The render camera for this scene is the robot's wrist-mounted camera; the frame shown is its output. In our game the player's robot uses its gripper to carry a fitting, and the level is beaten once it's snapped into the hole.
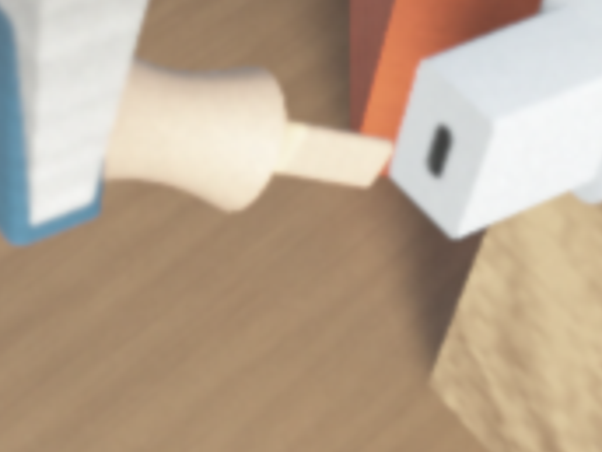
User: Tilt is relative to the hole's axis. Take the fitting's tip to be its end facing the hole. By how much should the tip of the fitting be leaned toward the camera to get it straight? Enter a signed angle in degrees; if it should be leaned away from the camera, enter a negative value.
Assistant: 11°
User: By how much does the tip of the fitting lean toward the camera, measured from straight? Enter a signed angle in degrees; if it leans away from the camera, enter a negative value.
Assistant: -11°
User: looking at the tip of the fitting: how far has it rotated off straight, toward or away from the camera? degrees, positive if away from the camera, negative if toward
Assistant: +11°
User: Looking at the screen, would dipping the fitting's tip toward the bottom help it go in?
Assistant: No
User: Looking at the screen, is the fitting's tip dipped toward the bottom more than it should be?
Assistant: Yes
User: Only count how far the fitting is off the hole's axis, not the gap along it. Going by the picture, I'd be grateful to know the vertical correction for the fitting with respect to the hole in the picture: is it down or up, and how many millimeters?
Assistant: Down, 1.0 mm
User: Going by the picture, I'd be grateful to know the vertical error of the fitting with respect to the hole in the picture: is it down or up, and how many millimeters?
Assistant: Up, 1.0 mm
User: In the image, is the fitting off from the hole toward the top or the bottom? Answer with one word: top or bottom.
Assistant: top
